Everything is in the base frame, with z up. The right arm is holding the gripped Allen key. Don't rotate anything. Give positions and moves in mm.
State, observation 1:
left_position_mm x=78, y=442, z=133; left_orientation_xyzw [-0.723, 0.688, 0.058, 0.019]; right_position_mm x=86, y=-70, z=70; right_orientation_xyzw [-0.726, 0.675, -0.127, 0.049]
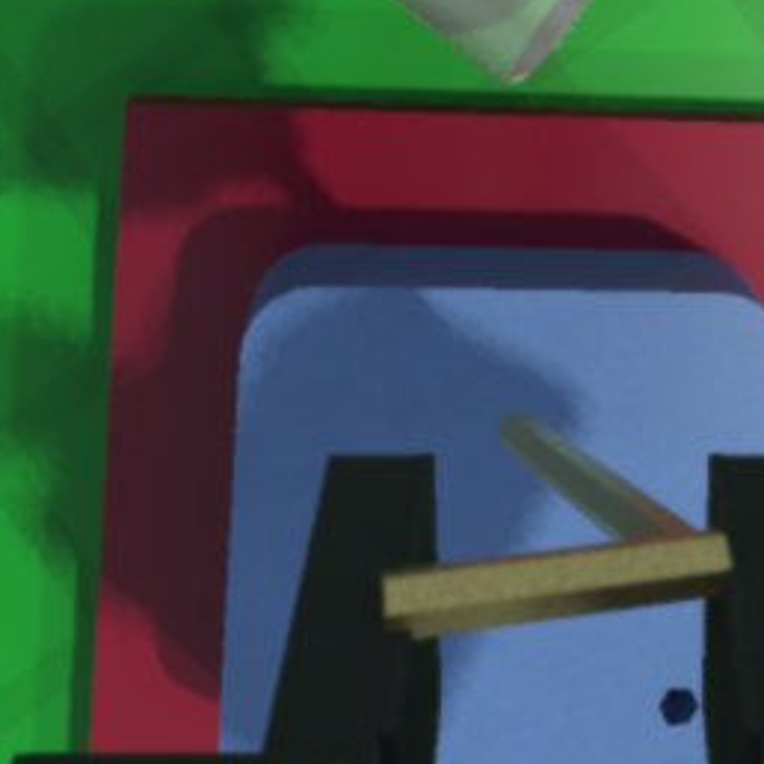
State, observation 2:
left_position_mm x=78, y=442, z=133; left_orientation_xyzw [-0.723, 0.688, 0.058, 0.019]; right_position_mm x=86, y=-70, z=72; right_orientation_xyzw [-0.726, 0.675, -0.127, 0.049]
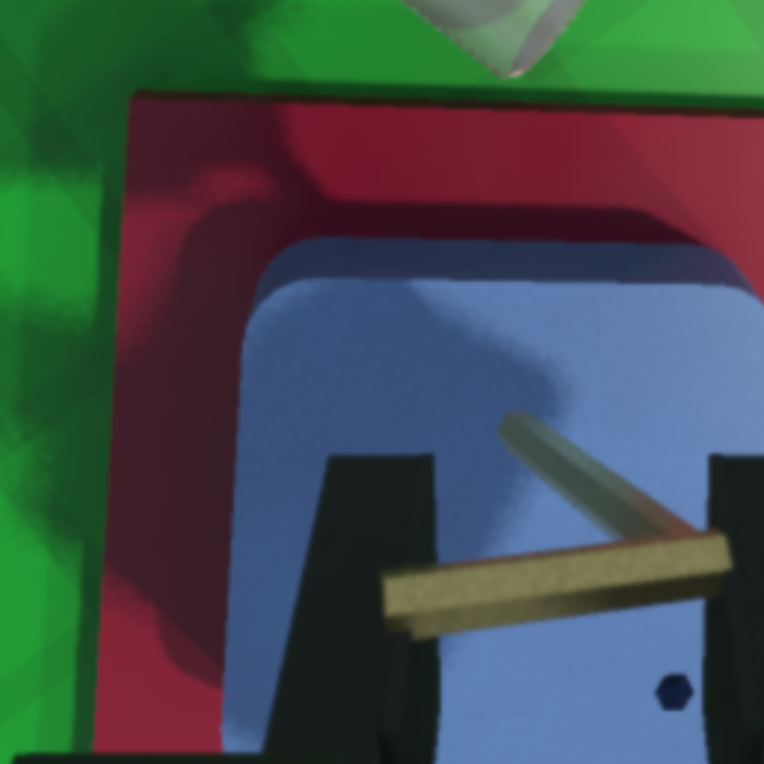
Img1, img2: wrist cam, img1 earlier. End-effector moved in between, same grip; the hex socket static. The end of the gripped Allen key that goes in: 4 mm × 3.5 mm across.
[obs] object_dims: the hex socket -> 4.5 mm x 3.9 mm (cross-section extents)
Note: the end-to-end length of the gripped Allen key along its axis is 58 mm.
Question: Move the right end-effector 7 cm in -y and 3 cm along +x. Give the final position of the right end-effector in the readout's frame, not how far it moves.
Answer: x=116, y=-140, z=72
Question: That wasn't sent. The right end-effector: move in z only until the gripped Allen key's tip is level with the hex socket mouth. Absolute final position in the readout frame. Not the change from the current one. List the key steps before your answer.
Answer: Now at x=86, y=-70, z=72
Move by x=0, y=0, z=-12
x: 86 + 0 = 86
y: -70 + 0 = -70
z: 72 - 12 = 60
=> x=86, y=-70, z=60
